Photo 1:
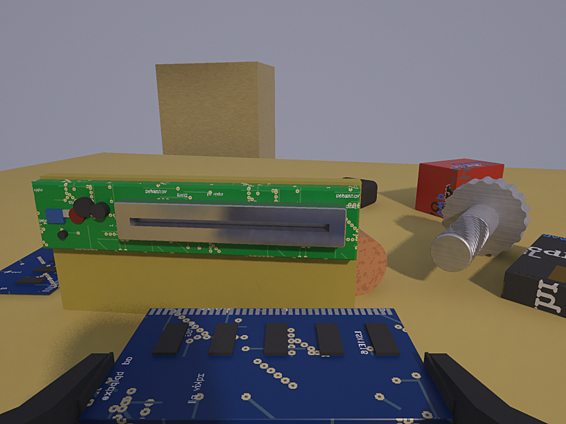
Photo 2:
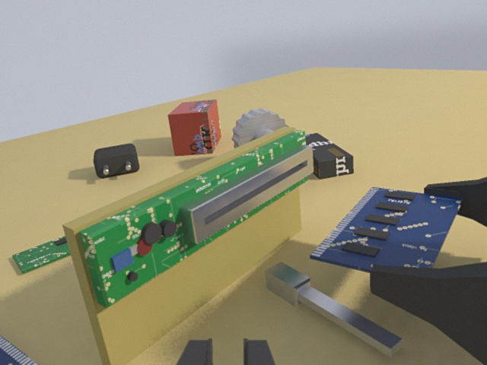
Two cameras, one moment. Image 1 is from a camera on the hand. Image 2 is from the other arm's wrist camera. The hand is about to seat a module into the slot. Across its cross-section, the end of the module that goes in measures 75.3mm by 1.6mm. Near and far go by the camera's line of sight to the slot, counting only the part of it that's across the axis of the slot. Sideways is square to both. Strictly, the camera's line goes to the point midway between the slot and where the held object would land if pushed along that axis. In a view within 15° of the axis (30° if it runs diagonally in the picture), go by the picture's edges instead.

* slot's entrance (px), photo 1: [227, 224]
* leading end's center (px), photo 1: [272, 310]
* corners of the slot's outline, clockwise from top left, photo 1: [129, 217], [329, 223], [329, 232], [130, 225]
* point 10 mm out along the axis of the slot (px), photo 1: [220, 233]
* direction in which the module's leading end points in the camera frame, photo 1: [0.00, -0.27, 0.96]
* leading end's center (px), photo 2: [345, 217]
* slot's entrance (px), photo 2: [262, 188]
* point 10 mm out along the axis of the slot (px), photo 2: [280, 192]
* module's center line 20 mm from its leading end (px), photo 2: [388, 225]
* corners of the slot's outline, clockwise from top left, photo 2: [204, 218], [307, 159], [307, 165], [205, 225]
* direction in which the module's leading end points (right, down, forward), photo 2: [-0.82, -0.12, 0.56]
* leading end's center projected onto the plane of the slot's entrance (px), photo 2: [290, 205]
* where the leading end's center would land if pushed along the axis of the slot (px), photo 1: [282, 269]
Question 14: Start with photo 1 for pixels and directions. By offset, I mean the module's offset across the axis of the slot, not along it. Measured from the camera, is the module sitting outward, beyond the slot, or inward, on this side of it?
Outward
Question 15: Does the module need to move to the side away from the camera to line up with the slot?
No
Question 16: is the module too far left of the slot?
no
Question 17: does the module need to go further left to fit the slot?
yes
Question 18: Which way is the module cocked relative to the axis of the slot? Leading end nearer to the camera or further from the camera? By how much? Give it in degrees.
further, 3 degrees
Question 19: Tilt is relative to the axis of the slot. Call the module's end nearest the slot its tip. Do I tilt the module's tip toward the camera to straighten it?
Yes.
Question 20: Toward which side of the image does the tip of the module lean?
Left
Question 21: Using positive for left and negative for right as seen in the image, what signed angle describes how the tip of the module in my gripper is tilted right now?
5°
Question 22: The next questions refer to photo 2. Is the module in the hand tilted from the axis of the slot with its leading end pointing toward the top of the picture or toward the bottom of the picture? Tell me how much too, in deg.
down, 3 degrees
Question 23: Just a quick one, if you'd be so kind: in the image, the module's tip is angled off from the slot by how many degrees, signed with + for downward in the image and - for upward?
+3°
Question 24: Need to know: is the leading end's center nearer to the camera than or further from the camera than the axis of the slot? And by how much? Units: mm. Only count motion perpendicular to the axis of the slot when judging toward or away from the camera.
further, 27 mm
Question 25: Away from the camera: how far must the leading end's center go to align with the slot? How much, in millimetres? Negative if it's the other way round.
-27
